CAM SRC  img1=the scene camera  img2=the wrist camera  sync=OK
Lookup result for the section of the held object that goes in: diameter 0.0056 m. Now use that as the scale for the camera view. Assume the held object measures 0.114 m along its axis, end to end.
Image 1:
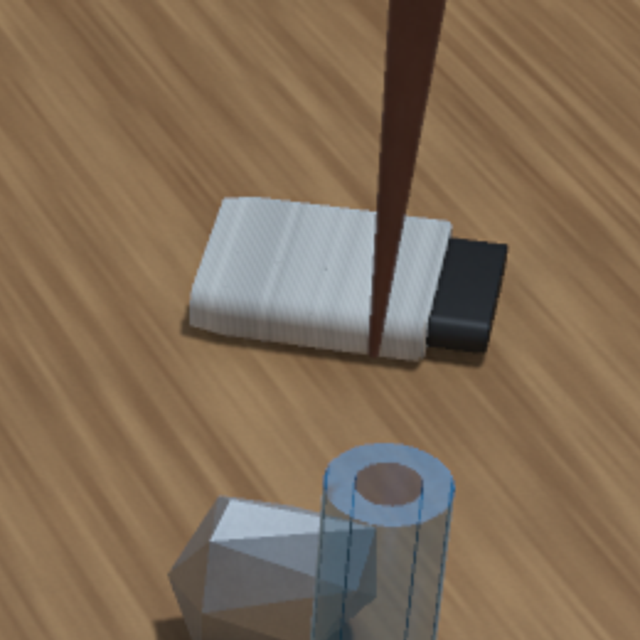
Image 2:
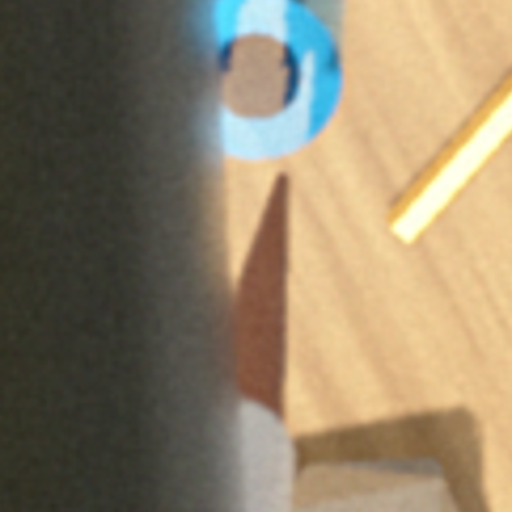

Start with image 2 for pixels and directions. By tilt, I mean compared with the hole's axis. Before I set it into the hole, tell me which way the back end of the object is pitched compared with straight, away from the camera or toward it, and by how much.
Toward the camera by 3°
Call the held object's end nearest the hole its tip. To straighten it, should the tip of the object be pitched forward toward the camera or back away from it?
The tip should be pitched forward toward the camera.
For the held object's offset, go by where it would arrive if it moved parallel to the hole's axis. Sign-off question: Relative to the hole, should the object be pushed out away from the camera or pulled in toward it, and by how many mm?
In toward the camera, 3 mm
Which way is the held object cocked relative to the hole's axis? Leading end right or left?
Right
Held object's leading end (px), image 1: (373, 354)
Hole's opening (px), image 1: (388, 484)
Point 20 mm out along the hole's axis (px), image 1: (405, 324)
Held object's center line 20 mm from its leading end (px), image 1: (393, 191)
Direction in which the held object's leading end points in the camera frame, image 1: [0.03, 0.68, 0.73]
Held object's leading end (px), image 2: (282, 180)
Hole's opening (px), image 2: (254, 76)
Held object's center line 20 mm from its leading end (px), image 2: (264, 274)
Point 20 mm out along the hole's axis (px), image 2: (241, 169)
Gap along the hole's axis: 14 mm
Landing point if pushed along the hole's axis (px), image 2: (289, 114)
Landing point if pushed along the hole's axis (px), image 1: (362, 464)
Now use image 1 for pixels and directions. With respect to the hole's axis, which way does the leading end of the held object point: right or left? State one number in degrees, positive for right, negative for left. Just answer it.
-1
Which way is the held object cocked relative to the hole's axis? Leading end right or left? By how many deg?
1° left
